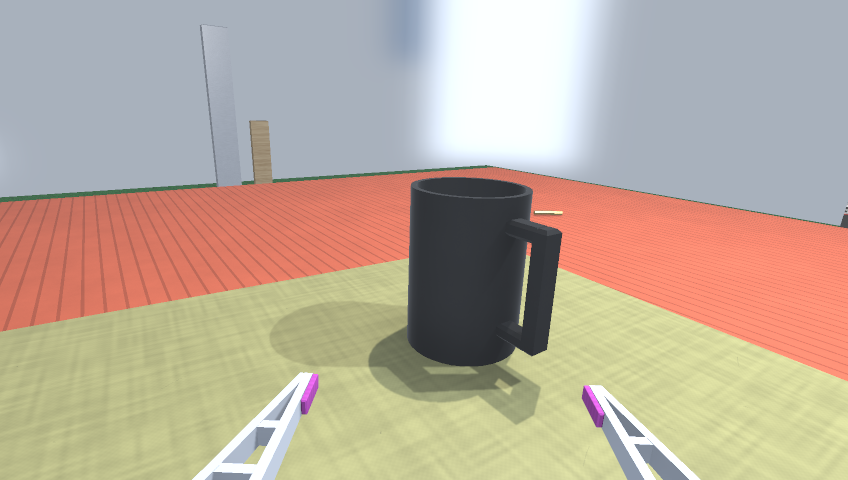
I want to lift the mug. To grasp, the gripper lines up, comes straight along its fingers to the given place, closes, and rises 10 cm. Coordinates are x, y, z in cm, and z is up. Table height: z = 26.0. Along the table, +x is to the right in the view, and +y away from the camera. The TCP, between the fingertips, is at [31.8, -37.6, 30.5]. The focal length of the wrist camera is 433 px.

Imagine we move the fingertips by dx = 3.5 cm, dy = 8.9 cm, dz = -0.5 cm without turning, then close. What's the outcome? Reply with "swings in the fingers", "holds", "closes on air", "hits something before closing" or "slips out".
holds

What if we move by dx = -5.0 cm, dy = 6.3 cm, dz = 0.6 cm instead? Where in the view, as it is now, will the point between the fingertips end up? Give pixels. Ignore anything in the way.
[346, 297]

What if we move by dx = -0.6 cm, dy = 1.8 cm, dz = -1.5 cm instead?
[432, 389]
